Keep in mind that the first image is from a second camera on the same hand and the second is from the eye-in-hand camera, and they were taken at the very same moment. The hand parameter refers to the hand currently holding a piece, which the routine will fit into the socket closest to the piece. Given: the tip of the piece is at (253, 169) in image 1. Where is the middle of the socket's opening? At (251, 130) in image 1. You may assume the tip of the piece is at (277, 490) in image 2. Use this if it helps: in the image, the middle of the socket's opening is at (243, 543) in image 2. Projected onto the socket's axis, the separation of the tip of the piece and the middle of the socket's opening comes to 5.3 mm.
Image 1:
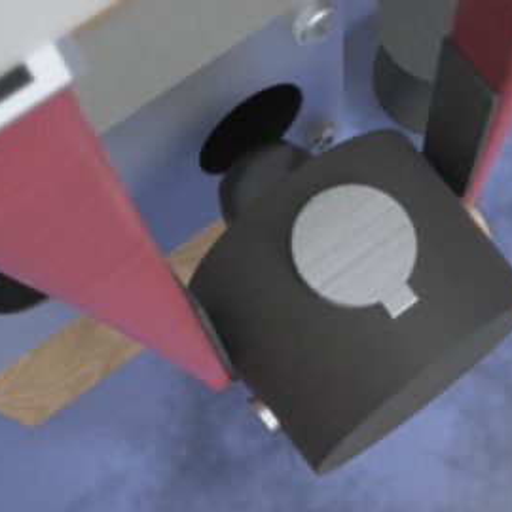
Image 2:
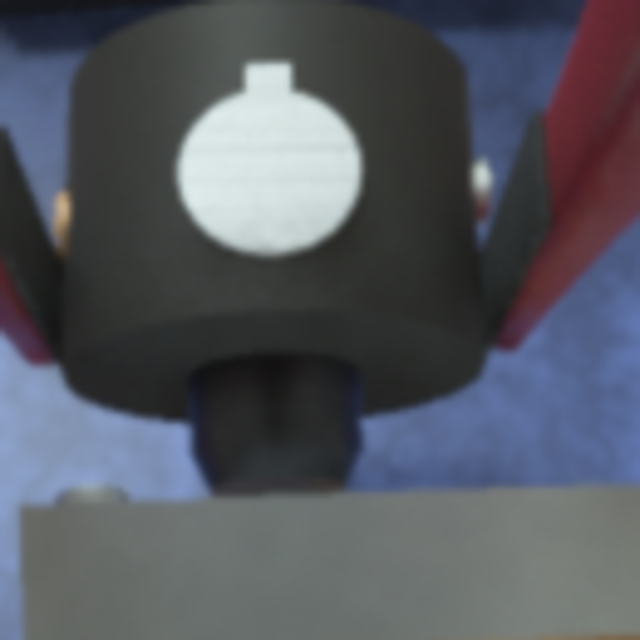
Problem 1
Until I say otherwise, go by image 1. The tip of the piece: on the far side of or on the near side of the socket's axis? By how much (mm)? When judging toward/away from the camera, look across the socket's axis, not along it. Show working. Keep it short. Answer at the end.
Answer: Image 1: tip at (253, 169), socket at (251, 130)
Image 2: tip at (277, 490), socket at (243, 543)
Let g be the gap along the axis, d the offset away from image 1's camera, and s the offset to the right in image 1
s ≈ -3.6 mm
In image 1 it looks 4.5 mm out along the axis: 0.92 g + 0.4 d = 4.5
In image 2 it looks 5.2 mm out along the axis: 0.99 g - 0.16 d + 0.03 s = 5.2
Solving: g = 5.2 mm, d = -0.8 mm
Answer: 0.8 mm to the near side
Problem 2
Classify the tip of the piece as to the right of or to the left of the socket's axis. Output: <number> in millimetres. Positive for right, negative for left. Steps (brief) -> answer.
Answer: Tip at (253, 169), socket at (251, 130)
Gap along the axis ≈ 5.3 mm
Pushed straight in, it lands at (232, 143)
Its miss has a component of 22.9 px left
Scale that way ≈ 6.41 px/mm
Offset = 22.9 / 6.41 = 3.6 mm
Answer: -3.6
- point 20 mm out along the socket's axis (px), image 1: (330, 229)
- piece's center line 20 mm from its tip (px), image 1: (332, 269)
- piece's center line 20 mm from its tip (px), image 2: (272, 301)
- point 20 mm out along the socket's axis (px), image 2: (238, 350)
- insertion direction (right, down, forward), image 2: [0.05, 0.99, -0.12]
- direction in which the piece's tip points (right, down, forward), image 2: [0.05, 0.99, -0.12]
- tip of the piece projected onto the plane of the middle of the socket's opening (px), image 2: (279, 542)
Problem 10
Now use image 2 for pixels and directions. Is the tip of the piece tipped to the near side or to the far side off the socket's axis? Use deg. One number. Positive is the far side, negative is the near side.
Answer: 0
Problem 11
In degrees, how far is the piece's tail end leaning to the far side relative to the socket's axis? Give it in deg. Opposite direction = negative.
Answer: 0
